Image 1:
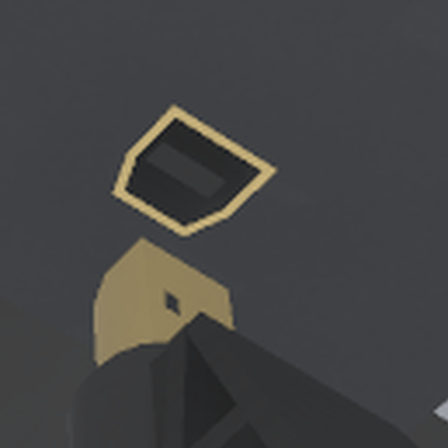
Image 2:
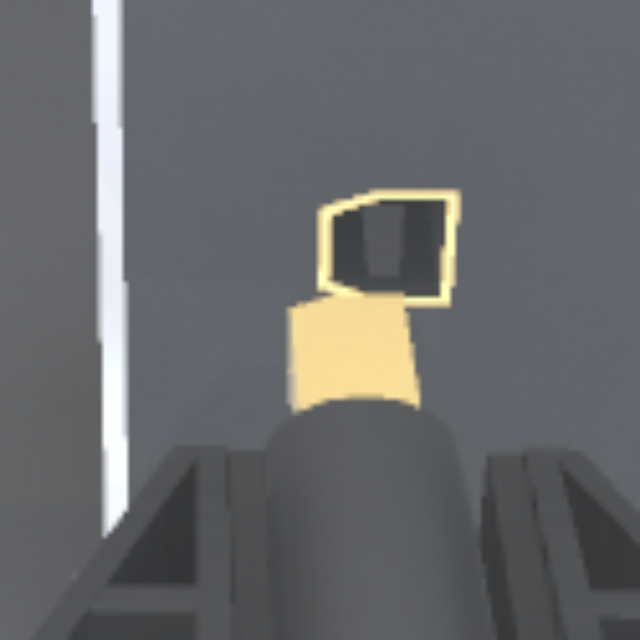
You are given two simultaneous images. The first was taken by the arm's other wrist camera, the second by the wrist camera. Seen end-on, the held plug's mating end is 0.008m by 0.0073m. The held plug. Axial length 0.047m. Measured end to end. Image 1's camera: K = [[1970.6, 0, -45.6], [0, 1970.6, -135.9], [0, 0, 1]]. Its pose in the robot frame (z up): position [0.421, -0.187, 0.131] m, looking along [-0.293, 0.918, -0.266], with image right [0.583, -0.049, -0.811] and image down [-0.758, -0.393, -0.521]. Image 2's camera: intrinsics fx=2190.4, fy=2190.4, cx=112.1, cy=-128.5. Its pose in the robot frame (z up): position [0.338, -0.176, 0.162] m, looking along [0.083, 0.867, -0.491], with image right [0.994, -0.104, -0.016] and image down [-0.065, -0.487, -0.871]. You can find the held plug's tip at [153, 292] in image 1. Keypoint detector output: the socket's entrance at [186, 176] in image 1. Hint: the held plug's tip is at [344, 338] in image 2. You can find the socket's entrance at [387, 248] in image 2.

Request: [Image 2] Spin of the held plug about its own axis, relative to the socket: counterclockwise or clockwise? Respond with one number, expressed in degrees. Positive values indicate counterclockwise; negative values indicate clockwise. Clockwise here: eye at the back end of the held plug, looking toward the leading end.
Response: 0
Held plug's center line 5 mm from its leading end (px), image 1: [158, 339]
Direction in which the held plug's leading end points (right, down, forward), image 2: [0.01, -0.49, 0.87]
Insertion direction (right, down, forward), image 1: [0.03, -0.49, 0.87]
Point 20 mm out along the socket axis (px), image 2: [412, 454]
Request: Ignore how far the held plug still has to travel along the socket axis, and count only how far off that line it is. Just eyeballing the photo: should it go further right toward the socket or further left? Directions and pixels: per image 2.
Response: It should go further right.
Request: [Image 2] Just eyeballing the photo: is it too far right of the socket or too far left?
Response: It's too far left.
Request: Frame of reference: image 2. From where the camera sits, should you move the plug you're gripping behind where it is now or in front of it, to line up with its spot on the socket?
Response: Behind
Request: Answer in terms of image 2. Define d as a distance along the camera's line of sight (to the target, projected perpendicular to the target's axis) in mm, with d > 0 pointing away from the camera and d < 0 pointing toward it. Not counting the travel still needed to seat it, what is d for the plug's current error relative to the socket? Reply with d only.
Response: -2
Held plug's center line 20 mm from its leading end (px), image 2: [371, 571]
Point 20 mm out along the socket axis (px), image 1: [207, 359]
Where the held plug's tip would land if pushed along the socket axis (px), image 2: [334, 236]
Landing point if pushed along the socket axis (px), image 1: [145, 200]
